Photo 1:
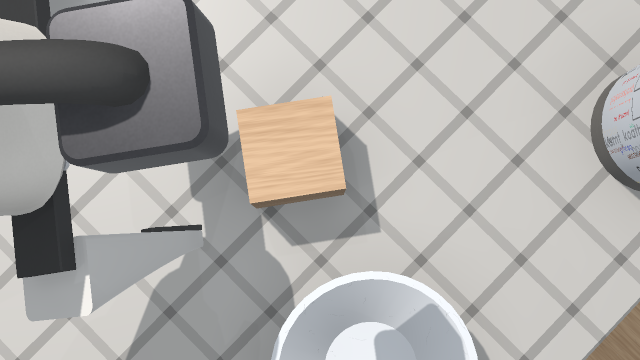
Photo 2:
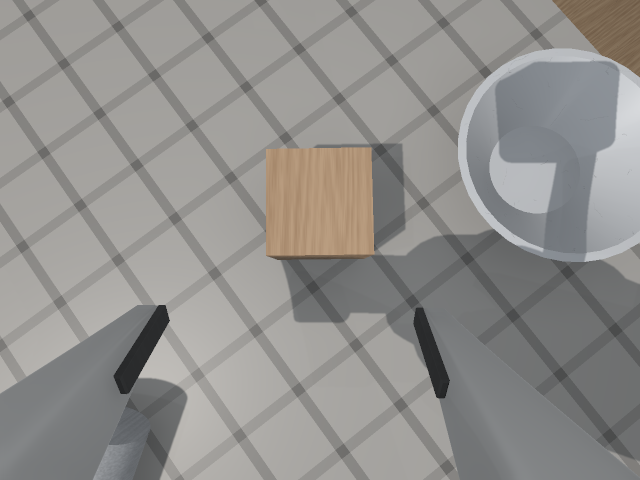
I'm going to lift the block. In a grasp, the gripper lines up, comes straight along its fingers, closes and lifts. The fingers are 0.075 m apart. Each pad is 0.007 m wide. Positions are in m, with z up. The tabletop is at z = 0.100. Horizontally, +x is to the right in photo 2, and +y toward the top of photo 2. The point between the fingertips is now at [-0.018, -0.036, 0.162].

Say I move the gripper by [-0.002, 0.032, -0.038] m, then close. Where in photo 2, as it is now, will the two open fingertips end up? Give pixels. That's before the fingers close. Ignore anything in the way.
[206, 225] and [385, 226]

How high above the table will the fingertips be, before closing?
0.025 m

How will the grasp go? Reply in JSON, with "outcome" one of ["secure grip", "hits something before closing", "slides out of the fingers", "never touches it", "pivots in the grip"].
{"outcome": "secure grip"}
